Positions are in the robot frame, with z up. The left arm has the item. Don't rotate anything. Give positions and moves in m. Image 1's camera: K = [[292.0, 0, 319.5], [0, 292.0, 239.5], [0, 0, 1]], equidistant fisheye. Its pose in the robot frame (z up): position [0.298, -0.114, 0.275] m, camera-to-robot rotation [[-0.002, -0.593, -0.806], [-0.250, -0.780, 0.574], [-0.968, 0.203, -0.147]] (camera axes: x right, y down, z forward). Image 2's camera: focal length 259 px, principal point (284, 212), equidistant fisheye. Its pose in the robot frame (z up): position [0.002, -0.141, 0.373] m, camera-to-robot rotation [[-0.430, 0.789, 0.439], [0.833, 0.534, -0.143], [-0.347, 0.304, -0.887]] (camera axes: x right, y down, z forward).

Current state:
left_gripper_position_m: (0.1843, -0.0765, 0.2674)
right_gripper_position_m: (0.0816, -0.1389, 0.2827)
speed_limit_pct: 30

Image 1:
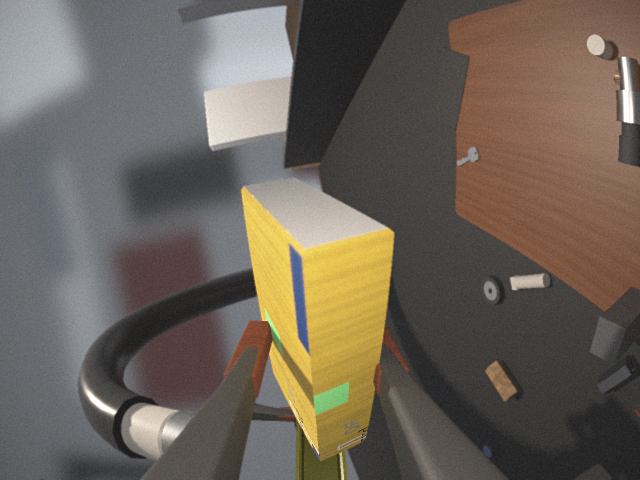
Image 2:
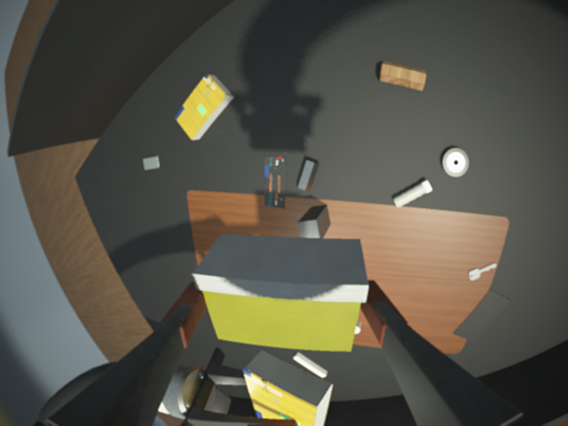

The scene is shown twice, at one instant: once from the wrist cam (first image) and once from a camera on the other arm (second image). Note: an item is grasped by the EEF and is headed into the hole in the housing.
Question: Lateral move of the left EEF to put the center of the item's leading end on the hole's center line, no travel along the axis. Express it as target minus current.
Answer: (-0.0011, 0.0014, -0.0026)

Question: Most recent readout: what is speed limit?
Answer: 30%
